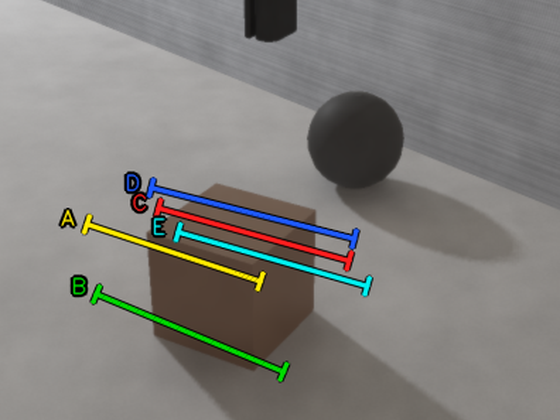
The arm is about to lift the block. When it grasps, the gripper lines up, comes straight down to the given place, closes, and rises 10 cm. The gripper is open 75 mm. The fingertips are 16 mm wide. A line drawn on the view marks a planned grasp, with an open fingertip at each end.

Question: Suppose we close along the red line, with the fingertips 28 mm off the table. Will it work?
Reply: Yes.
